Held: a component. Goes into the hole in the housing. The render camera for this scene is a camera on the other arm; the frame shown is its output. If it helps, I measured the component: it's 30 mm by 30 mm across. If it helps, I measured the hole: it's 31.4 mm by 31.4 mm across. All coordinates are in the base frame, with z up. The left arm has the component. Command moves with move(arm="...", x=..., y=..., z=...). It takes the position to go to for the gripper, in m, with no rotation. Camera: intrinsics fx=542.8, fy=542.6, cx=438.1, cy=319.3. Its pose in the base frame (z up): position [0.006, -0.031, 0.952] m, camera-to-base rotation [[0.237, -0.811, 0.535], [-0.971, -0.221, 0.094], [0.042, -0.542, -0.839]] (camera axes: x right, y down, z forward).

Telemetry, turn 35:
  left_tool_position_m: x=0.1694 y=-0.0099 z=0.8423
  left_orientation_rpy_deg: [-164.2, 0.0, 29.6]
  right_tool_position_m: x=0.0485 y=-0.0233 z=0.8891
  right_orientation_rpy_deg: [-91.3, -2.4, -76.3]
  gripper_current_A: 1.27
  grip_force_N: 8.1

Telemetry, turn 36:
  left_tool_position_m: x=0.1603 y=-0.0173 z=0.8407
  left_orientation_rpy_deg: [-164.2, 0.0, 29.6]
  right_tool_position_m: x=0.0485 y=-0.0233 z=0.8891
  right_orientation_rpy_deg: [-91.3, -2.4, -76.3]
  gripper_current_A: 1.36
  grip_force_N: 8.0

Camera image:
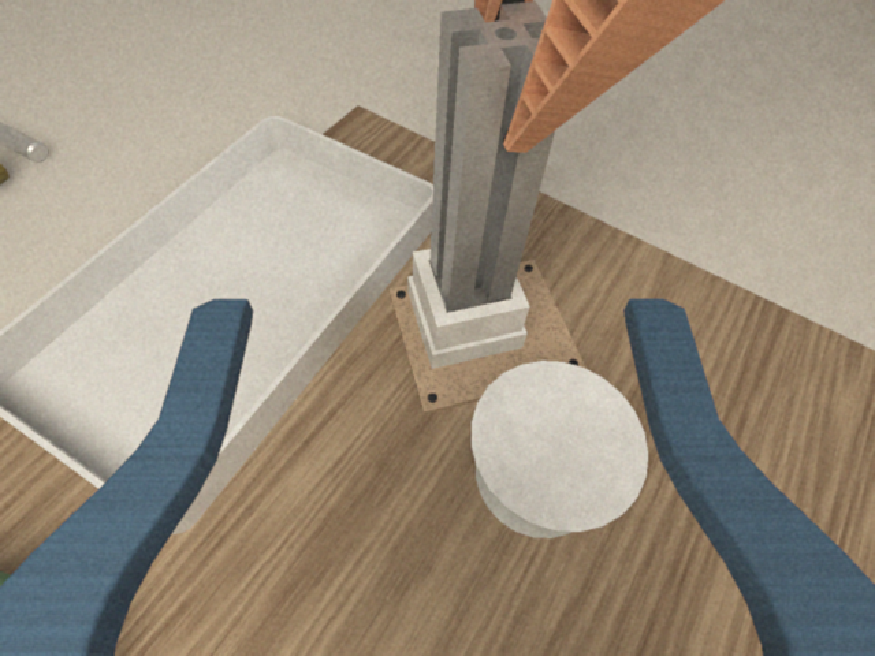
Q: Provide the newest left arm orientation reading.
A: [-164.2, 0.0, 29.6]
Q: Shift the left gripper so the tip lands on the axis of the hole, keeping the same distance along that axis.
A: move(arm="left", x=0.1603, y=-0.0173, z=0.8407)
